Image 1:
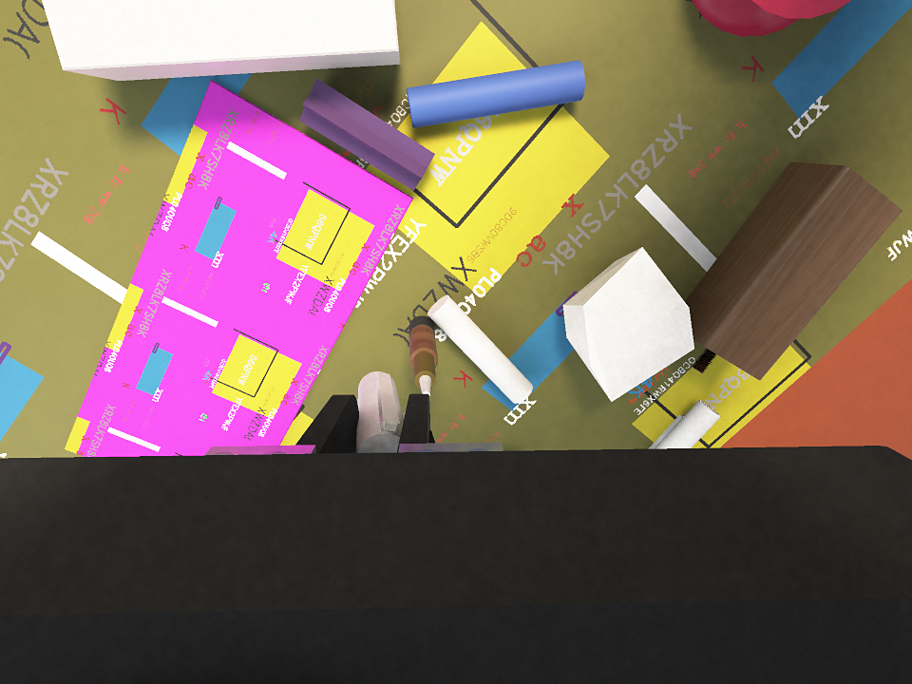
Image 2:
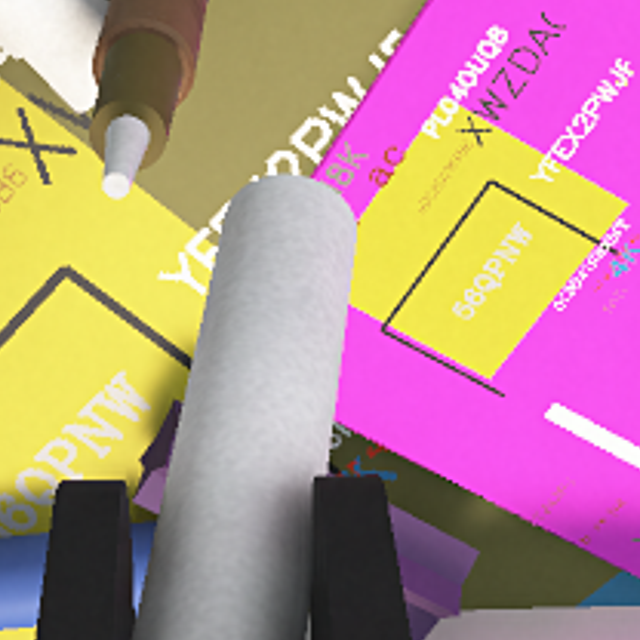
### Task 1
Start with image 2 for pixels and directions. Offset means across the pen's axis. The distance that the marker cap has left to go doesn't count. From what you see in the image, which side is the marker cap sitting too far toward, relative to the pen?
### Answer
The right
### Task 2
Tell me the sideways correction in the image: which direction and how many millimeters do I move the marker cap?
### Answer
Left, 15 mm
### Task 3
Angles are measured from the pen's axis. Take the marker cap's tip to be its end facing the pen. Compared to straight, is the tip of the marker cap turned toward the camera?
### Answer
Yes
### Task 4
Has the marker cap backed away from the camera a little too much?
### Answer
Yes
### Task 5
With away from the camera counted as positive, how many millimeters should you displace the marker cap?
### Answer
-1 mm
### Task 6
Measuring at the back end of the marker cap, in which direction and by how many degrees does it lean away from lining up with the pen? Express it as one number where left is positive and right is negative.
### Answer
+3°
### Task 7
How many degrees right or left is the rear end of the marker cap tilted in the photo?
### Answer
3° left.
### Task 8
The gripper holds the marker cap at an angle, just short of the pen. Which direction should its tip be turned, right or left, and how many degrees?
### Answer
Left, 3 degrees
